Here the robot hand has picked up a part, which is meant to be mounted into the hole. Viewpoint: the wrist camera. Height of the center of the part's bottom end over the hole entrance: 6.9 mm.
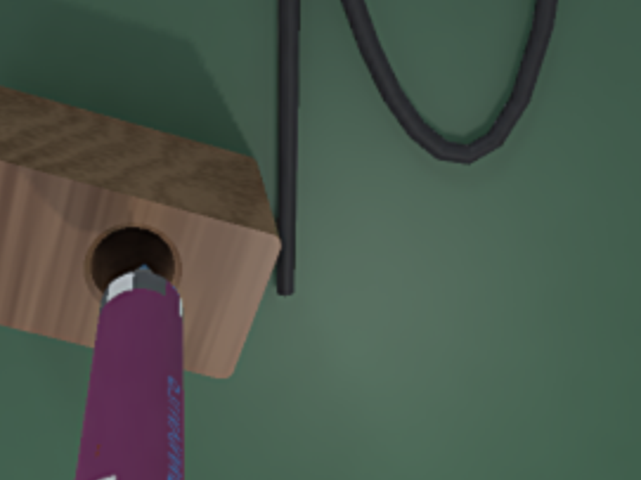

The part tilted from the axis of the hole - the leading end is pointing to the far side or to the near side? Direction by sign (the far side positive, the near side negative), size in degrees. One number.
0
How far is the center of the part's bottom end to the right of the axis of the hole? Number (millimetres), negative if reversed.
2.8
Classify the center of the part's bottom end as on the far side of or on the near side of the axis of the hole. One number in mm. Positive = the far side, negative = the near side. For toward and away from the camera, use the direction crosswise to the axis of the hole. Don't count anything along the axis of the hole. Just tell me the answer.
-3.4
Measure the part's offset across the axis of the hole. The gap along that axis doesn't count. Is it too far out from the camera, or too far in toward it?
Too far in toward the camera, 3.4 mm.
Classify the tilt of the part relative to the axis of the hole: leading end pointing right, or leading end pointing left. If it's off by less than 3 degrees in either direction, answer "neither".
neither
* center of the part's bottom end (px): [144, 269]
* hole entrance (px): [132, 270]
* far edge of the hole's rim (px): [132, 309]
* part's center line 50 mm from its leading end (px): [137, 369]
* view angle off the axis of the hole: 24 degrees
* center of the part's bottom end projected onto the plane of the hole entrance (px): [144, 258]
